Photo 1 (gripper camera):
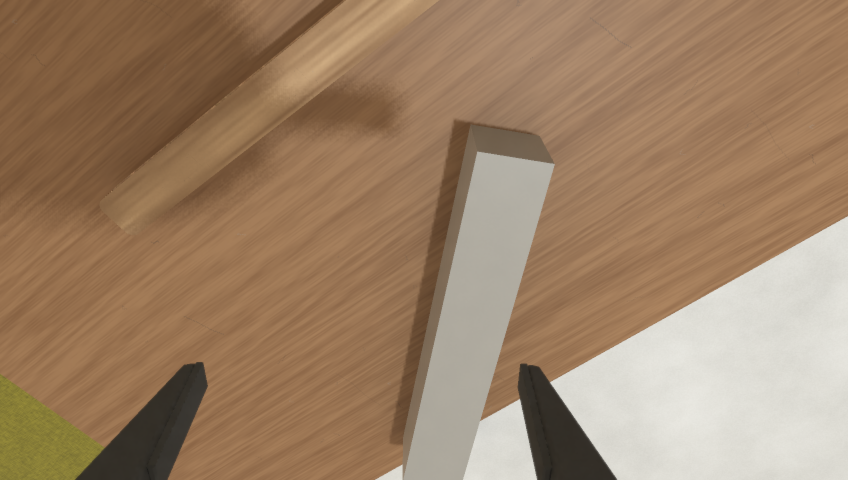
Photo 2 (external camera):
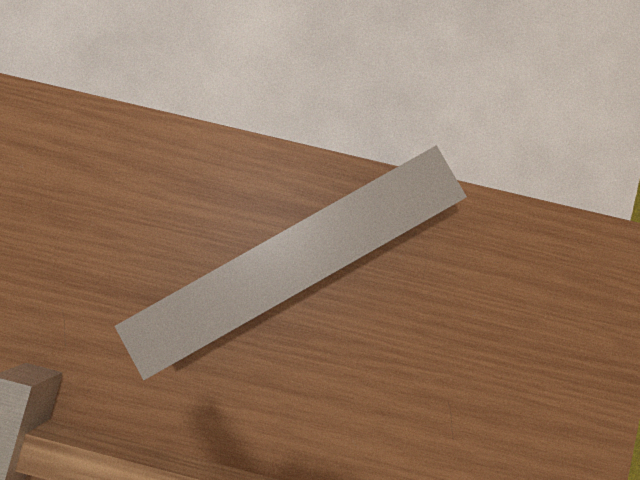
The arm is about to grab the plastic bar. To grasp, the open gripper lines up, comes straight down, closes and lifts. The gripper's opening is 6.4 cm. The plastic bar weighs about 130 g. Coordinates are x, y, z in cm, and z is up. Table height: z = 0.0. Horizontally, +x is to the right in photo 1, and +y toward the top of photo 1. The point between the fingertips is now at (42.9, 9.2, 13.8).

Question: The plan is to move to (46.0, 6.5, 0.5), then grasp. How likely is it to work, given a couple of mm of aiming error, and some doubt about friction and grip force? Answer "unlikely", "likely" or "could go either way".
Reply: likely

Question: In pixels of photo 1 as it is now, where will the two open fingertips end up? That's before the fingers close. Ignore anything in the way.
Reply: (387, 211) and (542, 213)

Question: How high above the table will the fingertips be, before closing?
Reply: 0.5 cm

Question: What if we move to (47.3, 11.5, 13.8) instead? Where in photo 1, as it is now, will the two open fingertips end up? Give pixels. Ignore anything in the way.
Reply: (417, 277) and (755, 280)

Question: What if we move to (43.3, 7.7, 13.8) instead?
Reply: (235, 429) and (530, 430)

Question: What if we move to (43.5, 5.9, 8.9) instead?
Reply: (292, 351) and (506, 352)
